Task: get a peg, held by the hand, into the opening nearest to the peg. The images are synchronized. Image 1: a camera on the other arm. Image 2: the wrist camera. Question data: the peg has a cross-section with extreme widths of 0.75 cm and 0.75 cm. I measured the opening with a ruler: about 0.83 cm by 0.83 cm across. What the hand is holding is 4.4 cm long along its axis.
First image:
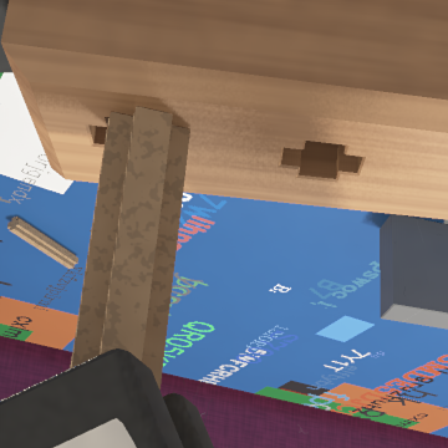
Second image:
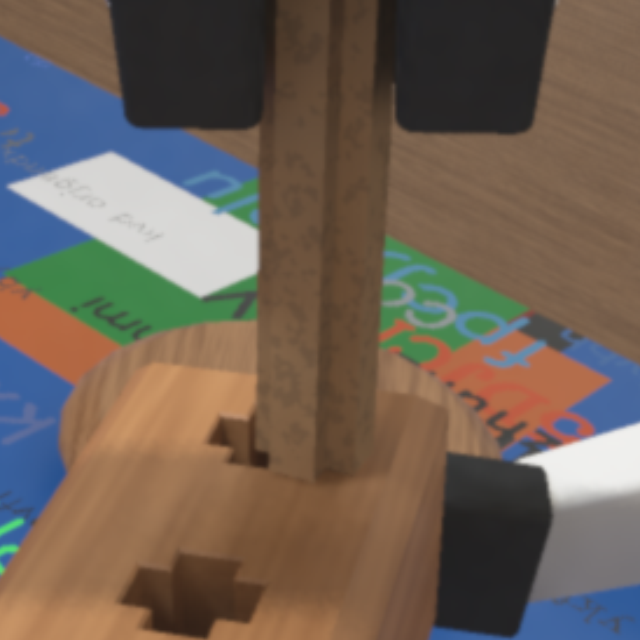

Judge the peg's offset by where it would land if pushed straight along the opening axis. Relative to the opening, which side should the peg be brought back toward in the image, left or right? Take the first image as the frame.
Left

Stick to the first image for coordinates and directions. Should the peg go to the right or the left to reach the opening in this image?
The left

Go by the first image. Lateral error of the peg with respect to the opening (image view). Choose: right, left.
Right

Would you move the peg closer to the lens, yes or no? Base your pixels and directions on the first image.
No

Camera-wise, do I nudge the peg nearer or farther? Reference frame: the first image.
farther

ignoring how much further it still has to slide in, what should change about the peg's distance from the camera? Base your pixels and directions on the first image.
make it farther

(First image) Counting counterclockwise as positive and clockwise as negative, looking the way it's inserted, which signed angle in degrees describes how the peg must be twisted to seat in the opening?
12.0°
